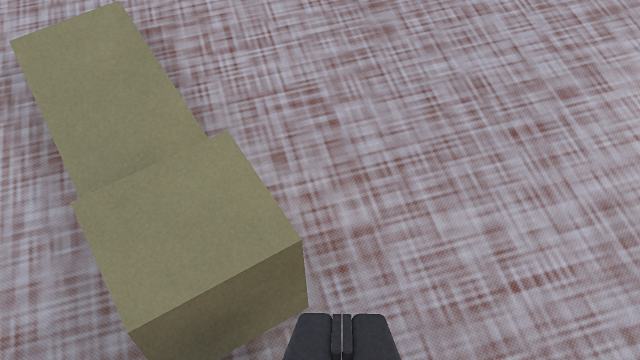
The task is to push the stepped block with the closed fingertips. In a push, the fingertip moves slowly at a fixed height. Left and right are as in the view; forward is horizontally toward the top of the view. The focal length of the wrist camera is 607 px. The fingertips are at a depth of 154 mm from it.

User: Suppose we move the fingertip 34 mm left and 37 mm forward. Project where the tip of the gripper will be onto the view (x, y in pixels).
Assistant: (220, 235)

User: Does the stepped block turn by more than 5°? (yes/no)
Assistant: no

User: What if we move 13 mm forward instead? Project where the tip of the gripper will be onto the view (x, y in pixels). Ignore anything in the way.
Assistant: (340, 311)

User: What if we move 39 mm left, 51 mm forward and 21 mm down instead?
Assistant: (221, 230)

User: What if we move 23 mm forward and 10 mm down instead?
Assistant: (340, 292)

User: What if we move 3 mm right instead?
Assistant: (354, 358)
